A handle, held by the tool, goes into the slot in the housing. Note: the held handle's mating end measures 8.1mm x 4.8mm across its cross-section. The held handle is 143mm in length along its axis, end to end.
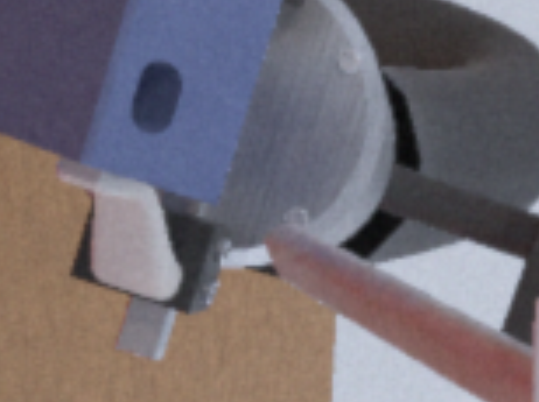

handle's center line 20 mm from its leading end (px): (355, 289)

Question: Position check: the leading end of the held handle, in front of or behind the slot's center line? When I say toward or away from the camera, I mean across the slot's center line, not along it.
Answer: behind

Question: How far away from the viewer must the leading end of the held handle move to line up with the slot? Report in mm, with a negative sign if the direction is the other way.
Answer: -9.5

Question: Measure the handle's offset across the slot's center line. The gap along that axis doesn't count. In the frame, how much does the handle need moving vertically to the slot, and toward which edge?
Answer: 13.1 mm, toward the top edge

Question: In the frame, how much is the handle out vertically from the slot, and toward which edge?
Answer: 13.1 mm, toward the bottom edge
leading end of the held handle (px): (276, 245)
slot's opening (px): (156, 97)
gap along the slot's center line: 18.9 mm

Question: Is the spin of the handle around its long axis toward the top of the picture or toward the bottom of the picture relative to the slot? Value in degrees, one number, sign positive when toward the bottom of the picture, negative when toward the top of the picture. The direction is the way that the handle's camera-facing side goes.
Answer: 39

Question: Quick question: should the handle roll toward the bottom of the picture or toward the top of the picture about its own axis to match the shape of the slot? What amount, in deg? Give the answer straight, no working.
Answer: 39° up

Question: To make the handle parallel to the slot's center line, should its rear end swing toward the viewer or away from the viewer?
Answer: away

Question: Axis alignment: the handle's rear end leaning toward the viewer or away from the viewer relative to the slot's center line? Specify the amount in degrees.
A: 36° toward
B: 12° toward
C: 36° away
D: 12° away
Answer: B
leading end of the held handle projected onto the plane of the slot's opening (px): (187, 211)
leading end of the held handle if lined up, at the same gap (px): (250, 125)
